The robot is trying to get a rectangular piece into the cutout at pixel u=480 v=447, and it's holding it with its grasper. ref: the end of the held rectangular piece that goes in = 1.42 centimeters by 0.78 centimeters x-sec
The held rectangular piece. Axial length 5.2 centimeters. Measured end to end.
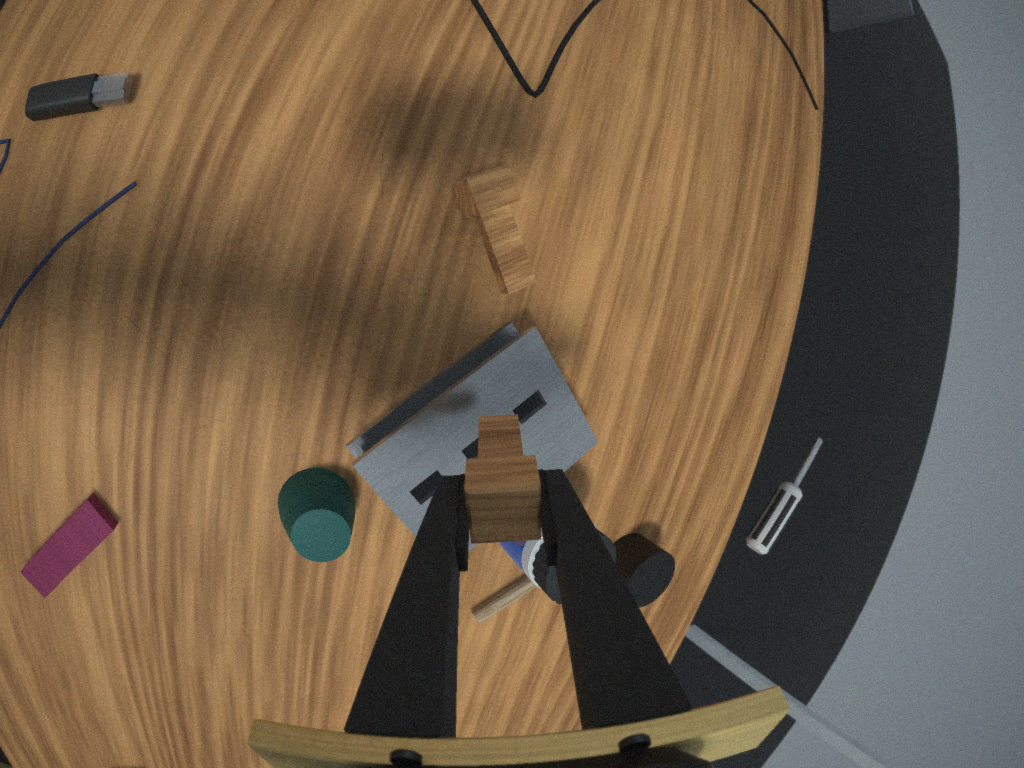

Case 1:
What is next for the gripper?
Swing the rectangular piece's tail end 22 degrees to the right and 11 degrees toward the top of the picture, pivoting on its tip. Twist it 27 degrees anticlockwise, as seen from its tail end. Shift the rectangular piece 15 mm toward the bottom of the picture. Then push it straight in.
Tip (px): (498, 424)
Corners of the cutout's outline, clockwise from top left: (461, 450), (488, 428), (498, 443), (471, 464)
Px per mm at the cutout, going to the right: 2.3
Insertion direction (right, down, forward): [-0.43, -0.20, 0.88]
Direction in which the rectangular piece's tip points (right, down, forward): [-0.05, -0.41, 0.91]
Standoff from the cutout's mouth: 19 mm
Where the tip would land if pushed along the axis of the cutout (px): (479, 411)
